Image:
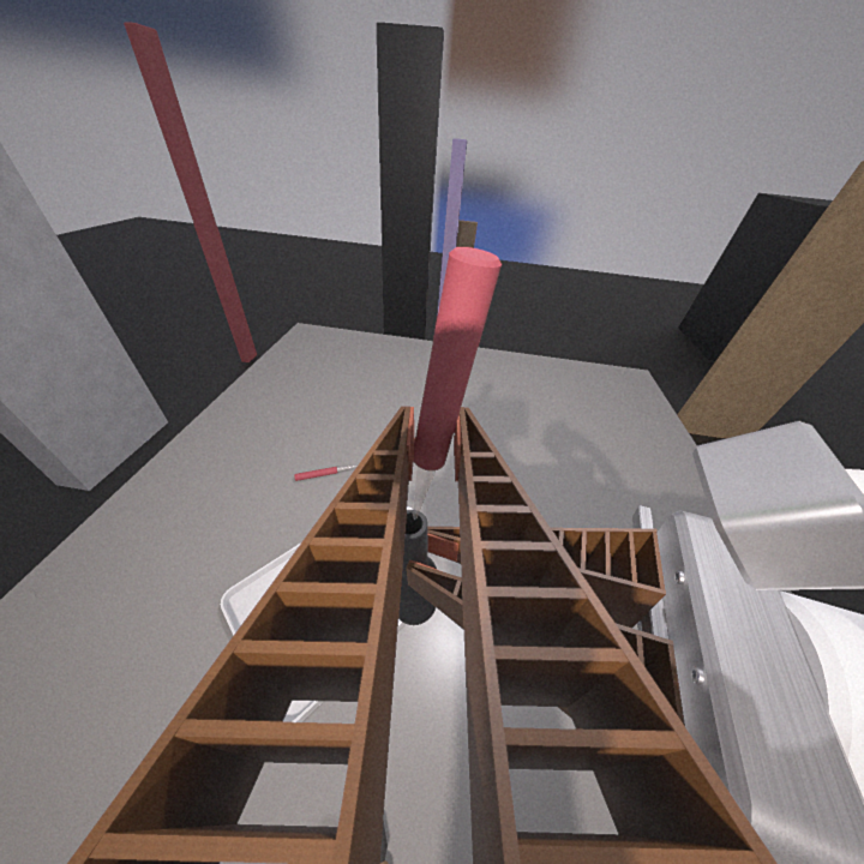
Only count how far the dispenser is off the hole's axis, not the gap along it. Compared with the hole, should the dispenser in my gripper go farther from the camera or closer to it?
It should go farther from the camera.
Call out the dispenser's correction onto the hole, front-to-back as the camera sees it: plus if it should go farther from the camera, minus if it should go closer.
+1.7 mm
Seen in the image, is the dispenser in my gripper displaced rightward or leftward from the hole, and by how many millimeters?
Rightward, 2.2 mm
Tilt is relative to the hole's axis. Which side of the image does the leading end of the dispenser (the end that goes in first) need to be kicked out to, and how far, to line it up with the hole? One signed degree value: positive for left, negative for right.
-9°
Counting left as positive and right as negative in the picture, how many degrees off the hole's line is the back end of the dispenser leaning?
-9°
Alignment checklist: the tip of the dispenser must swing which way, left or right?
right
